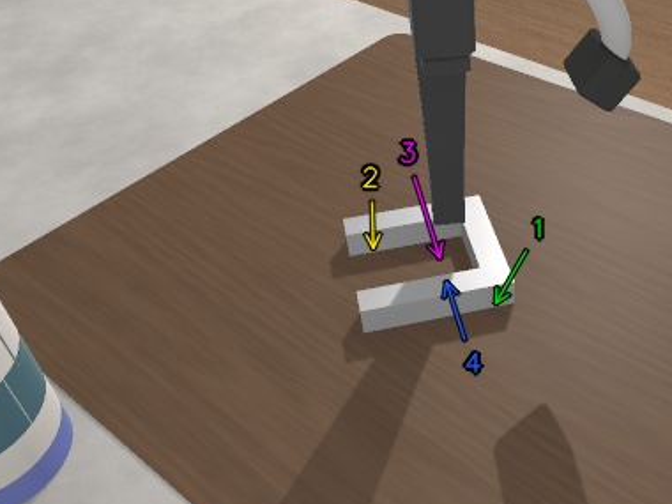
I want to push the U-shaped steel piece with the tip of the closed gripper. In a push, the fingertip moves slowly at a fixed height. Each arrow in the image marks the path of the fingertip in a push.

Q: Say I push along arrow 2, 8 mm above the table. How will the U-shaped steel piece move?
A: It slides, and turns counterclockwise by about 20° (seen from above).
